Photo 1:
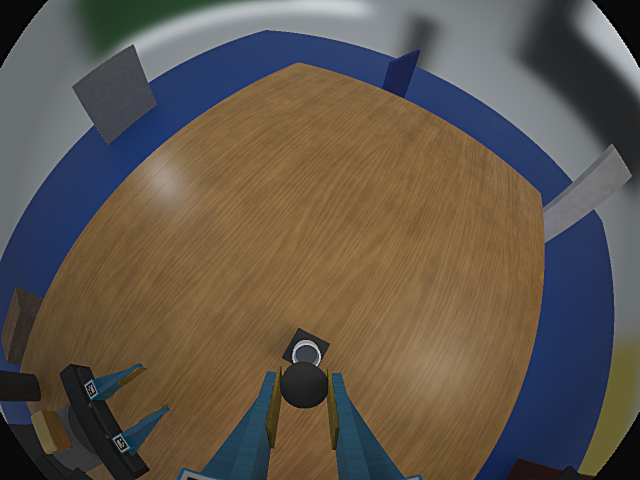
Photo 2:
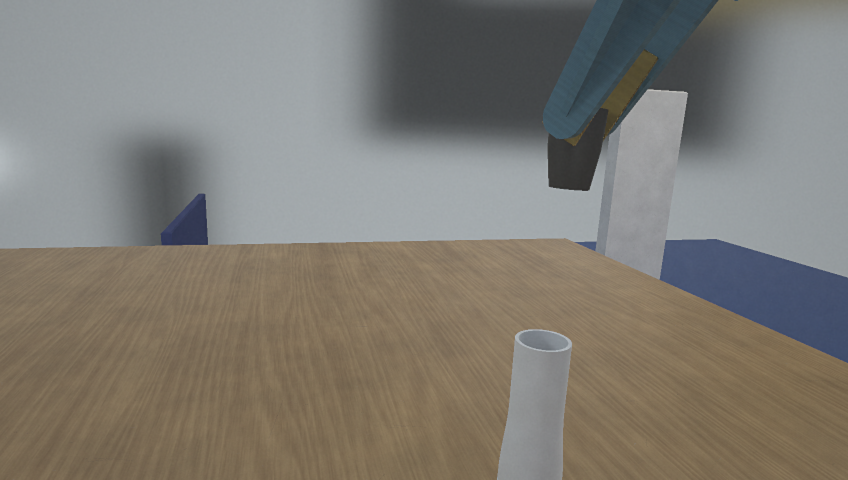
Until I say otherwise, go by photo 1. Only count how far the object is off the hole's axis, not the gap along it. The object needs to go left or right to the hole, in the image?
Right
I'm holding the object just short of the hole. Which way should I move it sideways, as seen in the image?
Right.
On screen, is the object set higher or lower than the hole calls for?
lower
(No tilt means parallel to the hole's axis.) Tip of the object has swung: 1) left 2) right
1
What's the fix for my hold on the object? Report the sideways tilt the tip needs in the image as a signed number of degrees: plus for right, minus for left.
3°
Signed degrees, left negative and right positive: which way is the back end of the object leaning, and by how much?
+3°
